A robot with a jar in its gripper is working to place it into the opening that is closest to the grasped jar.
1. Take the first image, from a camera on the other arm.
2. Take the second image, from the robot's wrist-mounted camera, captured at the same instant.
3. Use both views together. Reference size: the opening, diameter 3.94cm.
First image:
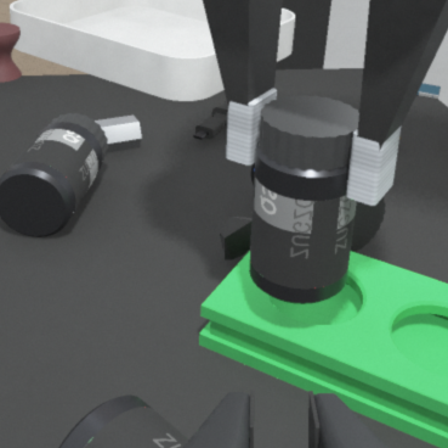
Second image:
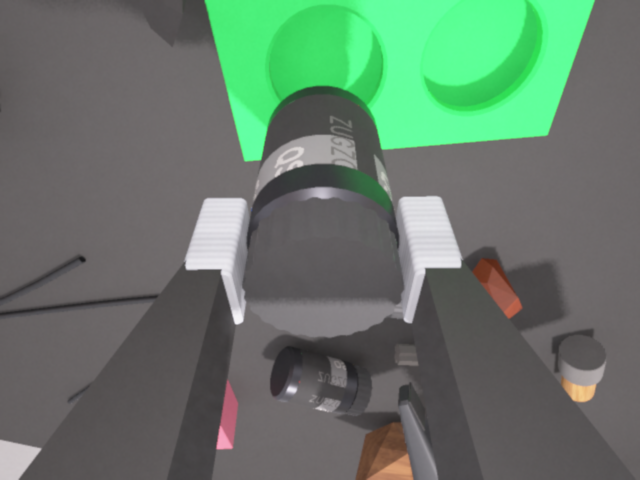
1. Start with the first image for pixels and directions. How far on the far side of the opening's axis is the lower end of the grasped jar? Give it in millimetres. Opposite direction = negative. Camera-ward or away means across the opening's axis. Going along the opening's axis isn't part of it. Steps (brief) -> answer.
The first image: leading end at (297, 275), opening at (315, 289)
The second image: leading end at (322, 136), opening at (326, 73)
Let g be the gap along the axis, d the offset away from the first image's camera, and s the offset to the right in the first image
s ≈ -7.7 mm
In the first image it looks 4.1 mm out along the axis: 0.79 g + 0.61 d + 0.01 s = 4.1
In the second image it looks 19.7 mm out along the axis: 0.37 g - 0.89 d - 0.26 s = 19.7
Solving: g = 15.6 mm, d = -13.4 mm
So: -13.4

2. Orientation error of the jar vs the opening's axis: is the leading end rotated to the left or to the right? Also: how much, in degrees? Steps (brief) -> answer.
Leading end at (297, 275)
50 mm back along its center line: (308, 159)
If it were straight, that would be at (312, 159)
The difference has a component of 4.1 px to the left
At about 2.83 px/mm, that's 4.1 / 2.83 = 1.4 mm
Its back end leans asin(1.4 / 50) = 2° that way, so its leading end points to the right
So: Right, 2°
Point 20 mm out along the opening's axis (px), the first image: (321, 248)
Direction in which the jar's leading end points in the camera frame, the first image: [-0.05, 0.92, 0.39]
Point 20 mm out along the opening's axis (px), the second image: (329, 99)
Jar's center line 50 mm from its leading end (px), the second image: (322, 239)
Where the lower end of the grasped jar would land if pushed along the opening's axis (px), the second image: (320, 115)
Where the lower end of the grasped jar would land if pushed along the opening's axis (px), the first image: (293, 308)

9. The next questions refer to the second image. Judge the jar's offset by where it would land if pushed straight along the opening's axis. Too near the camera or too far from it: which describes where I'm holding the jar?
Too far from it.

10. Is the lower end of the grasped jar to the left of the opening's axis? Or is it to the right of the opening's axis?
Left

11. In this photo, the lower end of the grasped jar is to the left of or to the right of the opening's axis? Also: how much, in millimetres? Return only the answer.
Left, 3.2 mm
